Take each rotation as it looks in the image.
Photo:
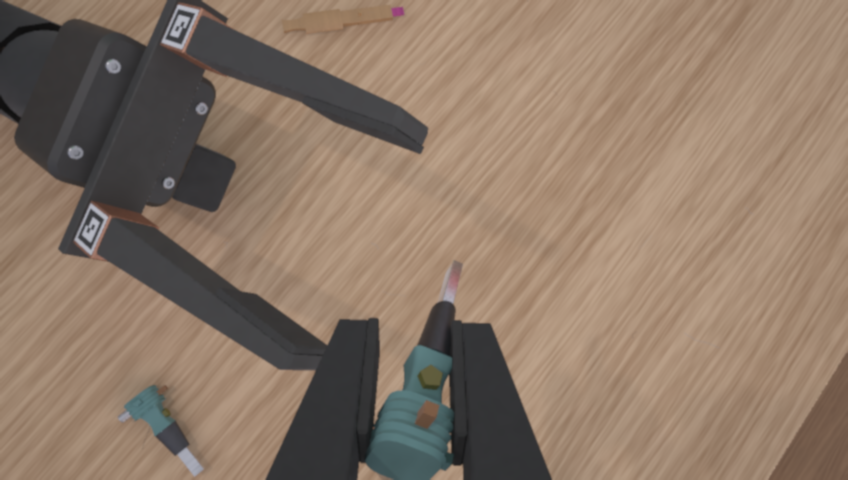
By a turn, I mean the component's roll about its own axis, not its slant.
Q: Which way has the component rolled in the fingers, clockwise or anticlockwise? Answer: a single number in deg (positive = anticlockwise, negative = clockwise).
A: -17
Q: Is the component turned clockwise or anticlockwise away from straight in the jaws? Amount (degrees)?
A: 17° clockwise
